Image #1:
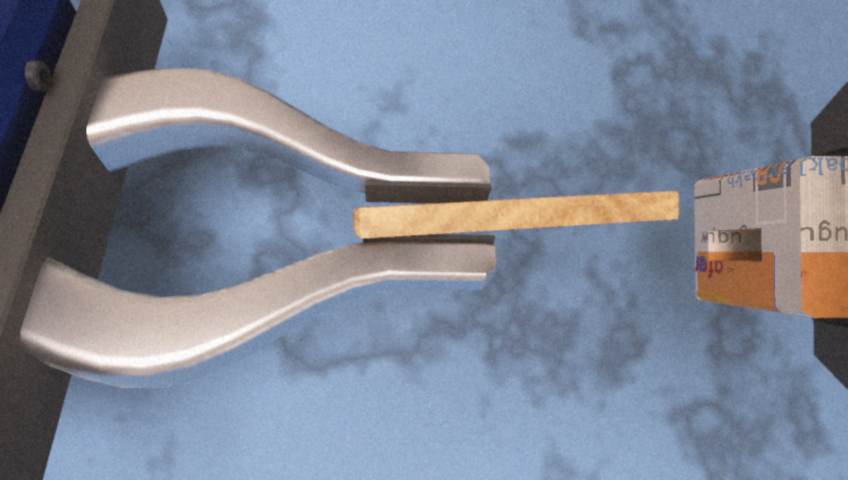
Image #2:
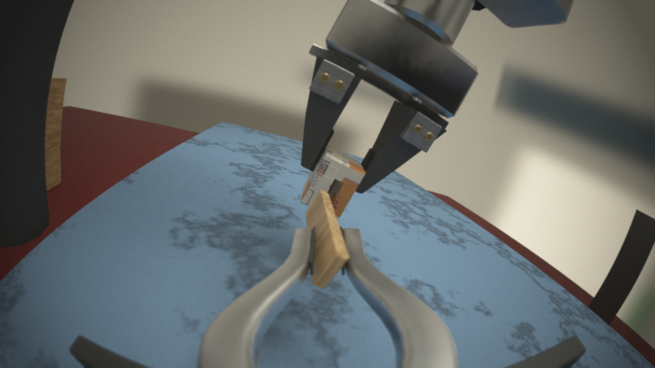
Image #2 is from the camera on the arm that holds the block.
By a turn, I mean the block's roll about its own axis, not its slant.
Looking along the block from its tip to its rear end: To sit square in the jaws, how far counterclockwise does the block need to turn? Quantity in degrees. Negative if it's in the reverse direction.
-32
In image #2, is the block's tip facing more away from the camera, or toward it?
away
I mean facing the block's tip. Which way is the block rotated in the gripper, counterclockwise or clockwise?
counterclockwise
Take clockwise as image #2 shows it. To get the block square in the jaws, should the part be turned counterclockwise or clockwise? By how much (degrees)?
32° counterclockwise
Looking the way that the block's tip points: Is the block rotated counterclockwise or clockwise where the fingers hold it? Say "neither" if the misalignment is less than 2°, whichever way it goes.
clockwise
